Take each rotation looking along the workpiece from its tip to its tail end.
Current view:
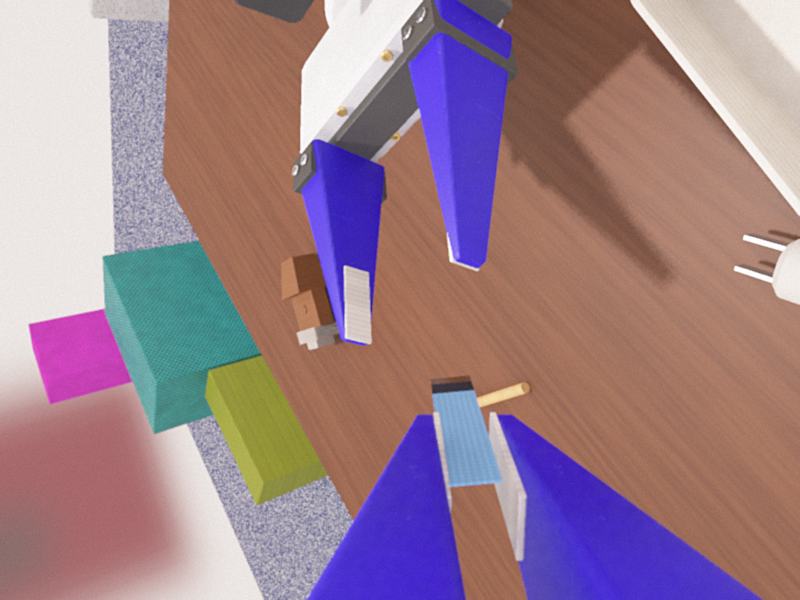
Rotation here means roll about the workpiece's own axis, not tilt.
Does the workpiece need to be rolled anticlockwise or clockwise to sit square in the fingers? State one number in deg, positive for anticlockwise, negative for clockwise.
+6

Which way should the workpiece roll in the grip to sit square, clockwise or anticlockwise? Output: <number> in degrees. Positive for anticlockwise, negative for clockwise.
+6
